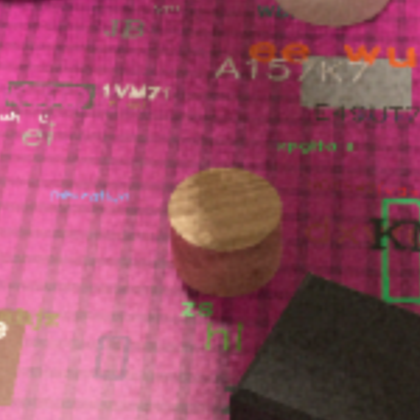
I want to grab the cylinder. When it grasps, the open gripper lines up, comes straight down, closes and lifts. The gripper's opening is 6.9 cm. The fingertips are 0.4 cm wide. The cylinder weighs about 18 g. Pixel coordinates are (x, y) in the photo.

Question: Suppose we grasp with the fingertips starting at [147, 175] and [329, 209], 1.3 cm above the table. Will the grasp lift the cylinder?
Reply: No.
